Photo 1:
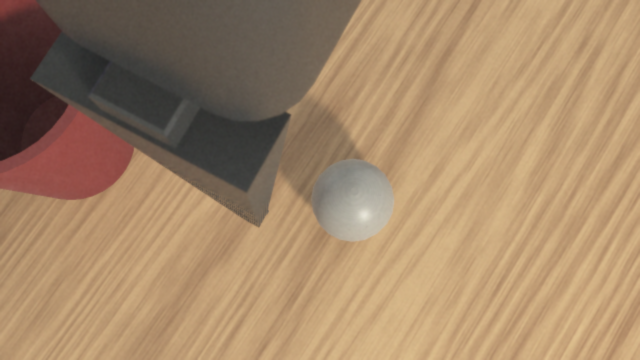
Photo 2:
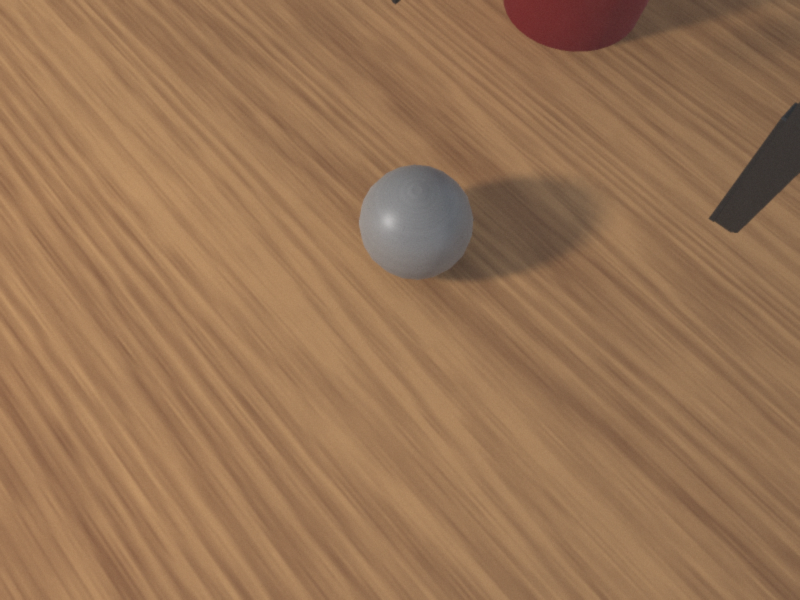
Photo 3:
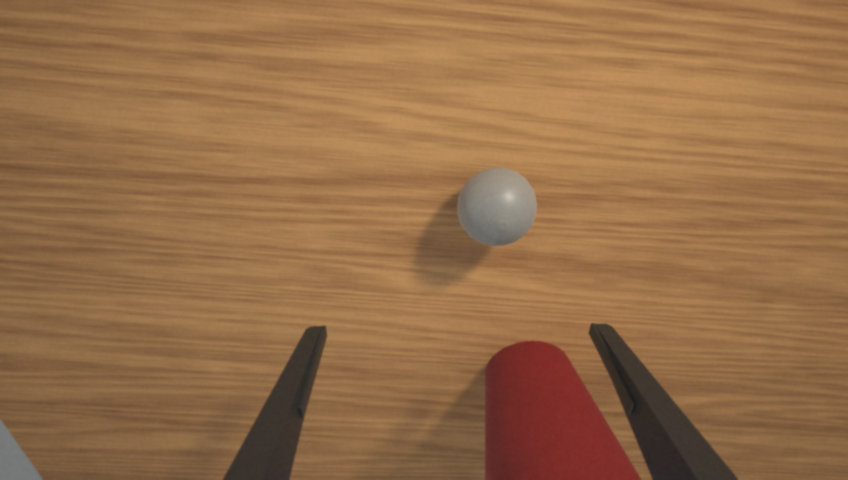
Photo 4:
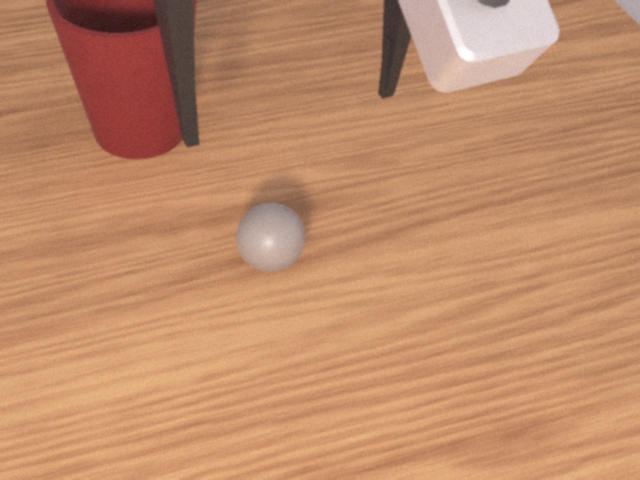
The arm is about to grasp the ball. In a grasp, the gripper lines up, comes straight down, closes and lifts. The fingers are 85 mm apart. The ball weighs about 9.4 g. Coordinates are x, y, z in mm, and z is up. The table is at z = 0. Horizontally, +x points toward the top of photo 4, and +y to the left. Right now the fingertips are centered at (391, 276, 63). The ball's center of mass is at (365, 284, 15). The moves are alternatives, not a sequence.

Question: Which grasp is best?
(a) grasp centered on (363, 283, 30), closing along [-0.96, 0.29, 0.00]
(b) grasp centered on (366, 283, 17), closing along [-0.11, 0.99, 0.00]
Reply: (b)
